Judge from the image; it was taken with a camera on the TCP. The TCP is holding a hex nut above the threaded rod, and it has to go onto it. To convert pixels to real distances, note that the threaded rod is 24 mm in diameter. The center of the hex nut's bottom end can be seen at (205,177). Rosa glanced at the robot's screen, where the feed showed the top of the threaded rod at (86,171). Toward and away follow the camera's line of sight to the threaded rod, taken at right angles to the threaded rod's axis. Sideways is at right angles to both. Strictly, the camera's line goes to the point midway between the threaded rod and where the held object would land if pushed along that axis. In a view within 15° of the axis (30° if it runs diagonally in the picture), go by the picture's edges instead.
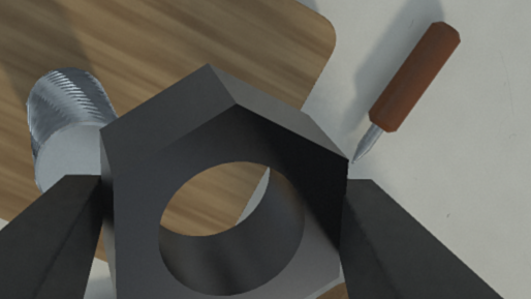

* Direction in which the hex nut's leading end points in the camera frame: [-0.22, -0.36, 0.91]
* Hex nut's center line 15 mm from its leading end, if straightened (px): (225,206)
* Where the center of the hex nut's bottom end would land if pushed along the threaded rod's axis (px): (165,119)
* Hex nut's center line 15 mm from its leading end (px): (224,215)
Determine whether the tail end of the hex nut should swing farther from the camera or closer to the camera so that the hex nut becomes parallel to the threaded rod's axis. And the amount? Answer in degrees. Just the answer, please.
6 deg closer
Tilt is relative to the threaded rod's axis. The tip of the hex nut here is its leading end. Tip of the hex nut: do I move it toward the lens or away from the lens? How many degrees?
Away from the lens, 6°
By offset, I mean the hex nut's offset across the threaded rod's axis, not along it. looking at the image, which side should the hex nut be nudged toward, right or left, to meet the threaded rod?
left
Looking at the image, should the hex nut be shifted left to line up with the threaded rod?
Yes
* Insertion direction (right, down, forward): [-0.23, -0.25, 0.94]
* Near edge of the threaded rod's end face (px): (66,129)
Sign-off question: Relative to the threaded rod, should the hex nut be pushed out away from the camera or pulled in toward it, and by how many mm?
Out away from the camera, 3 mm
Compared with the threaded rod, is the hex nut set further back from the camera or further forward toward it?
Further forward
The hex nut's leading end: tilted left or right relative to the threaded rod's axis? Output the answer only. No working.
Right
